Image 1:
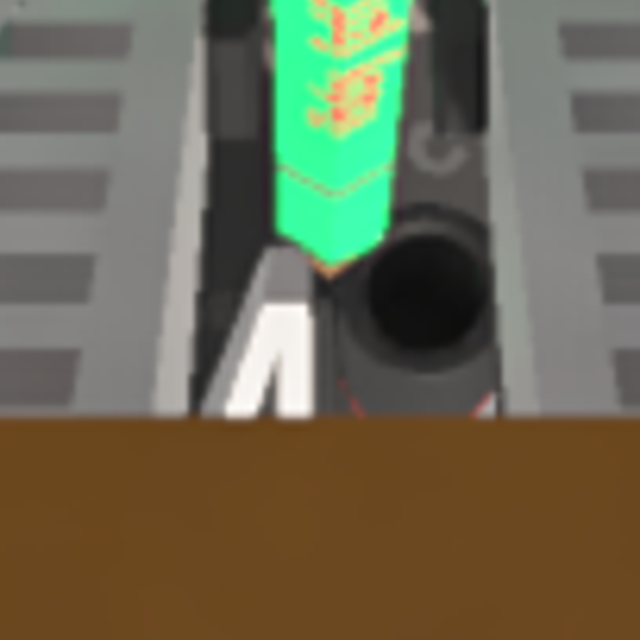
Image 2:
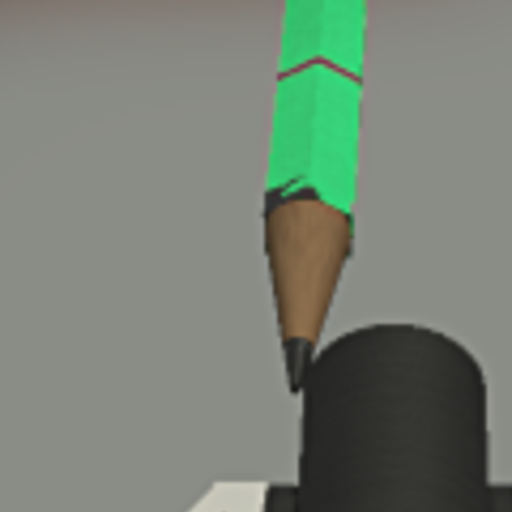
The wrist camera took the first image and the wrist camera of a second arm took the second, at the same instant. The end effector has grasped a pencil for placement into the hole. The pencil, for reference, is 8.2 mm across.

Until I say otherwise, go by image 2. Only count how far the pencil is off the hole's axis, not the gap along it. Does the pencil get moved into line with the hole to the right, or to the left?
right
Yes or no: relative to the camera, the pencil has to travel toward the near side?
Yes
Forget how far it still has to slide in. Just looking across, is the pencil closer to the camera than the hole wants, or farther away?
farther away
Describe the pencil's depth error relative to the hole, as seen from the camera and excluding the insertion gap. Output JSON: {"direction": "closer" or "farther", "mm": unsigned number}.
{"direction": "farther", "mm": 1.2}
